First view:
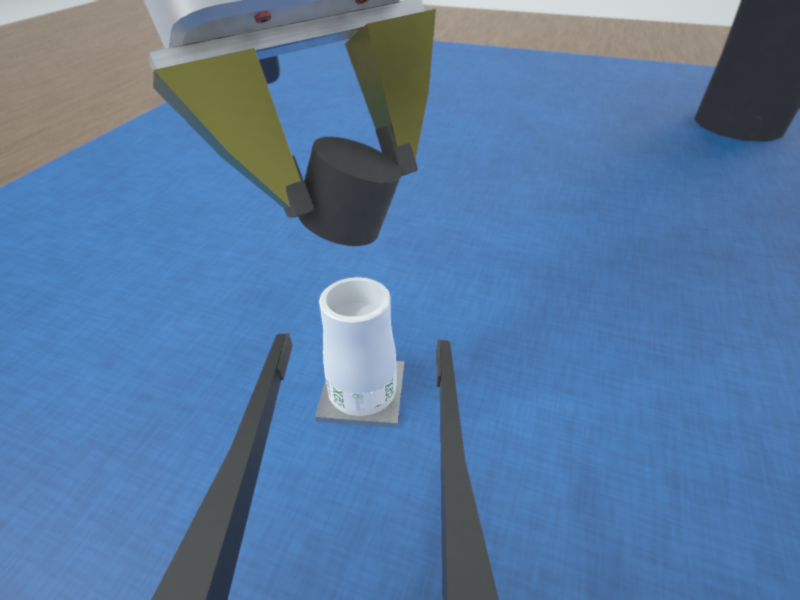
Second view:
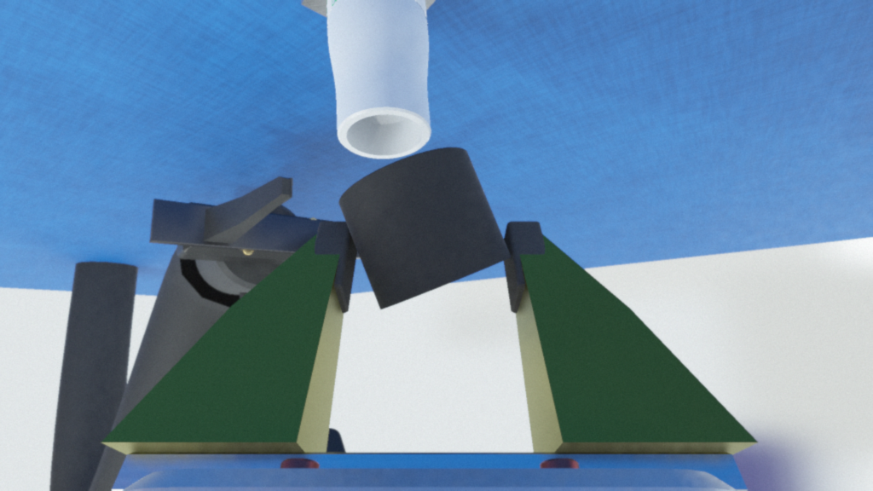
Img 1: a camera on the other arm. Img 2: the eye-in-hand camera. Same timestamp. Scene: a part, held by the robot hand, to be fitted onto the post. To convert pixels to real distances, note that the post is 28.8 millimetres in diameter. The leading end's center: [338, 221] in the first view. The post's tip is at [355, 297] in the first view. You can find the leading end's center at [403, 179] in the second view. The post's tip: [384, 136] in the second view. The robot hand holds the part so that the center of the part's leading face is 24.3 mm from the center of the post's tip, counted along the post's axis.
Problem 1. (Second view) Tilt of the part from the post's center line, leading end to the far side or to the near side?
Near side
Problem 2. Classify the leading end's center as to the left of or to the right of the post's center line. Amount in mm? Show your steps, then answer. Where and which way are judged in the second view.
Leading end at [403, 179], post at [384, 136]
Gap along the axis ≈ 24.3 mm
Pushed straight on, it lands at [397, 96]
Its miss has a component of 15.3 px right
Scale that way ≈ 3.49 px/mm
Offset = 15.3 / 3.49 = 4.4 mm
Answer: Right, 4.4 mm
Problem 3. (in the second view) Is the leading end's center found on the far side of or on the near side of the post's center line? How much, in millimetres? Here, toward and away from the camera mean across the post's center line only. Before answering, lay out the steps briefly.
The second view: leading end at [403, 179], post at [384, 136]
The first view: leading end at [338, 221], post at [355, 297]
Let g be the gap along the axis, d the offset away from the second view's camera, and s the offset to the right in the second view
s ≈ 4.4 mm
In the second view it looks 10.5 mm out along the axis: 0.85 g + 0.52 d - 0.01 s = 10.5
In the first view it looks 31.3 mm out along the axis: 0.78 g - 0.57 d + 0.25 s = 31.3
Solving: g = 24.4 mm, d = -19.6 mm
Answer: Near side, 19.6 mm
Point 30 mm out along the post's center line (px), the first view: [349, 233]
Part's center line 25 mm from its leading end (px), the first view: [356, 165]
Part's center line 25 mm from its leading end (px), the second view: [441, 272]
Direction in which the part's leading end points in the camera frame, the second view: [-0.37, -0.93, 0.07]
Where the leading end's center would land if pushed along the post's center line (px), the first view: [343, 270]
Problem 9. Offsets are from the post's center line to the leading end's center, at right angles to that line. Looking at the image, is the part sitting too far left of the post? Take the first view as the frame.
Yes
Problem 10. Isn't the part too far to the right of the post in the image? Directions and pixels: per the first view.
No
